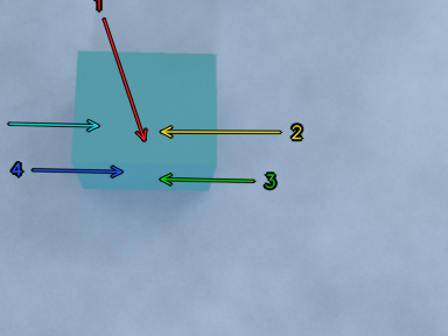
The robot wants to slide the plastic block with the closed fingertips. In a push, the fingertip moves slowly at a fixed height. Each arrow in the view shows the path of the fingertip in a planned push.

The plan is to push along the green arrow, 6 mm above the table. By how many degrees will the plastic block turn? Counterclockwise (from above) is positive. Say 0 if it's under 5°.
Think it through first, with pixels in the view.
The push goes from (253, 181) to (161, 179).
In the view, it goes mostly left.
The center of mass is at (146, 124). Projected to the push's height, it's at (147, 134).
The push's line passes below the center of mass.
Pushing left, below the center of mass, turns it clockwise.
Answer: -32
